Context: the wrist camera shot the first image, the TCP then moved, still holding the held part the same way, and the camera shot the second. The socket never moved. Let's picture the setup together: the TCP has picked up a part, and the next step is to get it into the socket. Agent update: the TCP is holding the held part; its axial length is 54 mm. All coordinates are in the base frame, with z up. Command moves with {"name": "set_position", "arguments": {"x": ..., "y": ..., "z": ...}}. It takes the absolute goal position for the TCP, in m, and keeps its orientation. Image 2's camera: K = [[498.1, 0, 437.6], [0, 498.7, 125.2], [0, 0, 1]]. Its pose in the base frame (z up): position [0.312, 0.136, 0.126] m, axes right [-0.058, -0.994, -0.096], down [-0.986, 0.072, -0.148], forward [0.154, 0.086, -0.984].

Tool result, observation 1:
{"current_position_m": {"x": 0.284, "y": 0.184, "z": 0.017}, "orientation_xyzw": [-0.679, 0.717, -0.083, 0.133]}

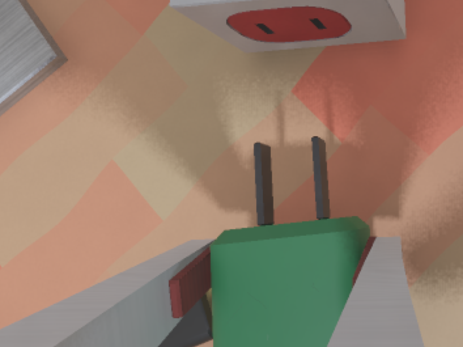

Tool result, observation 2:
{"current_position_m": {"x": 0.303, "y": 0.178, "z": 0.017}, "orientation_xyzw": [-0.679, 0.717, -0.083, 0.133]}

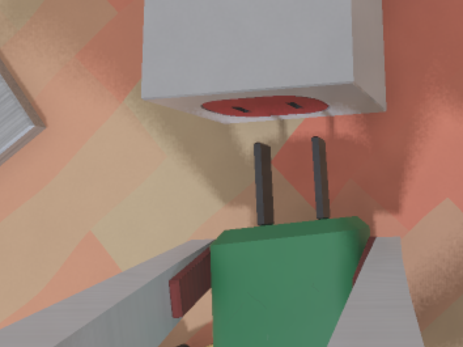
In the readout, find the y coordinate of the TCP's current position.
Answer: 0.178 m

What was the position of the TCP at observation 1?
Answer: {"x": 0.284, "y": 0.184, "z": 0.017}
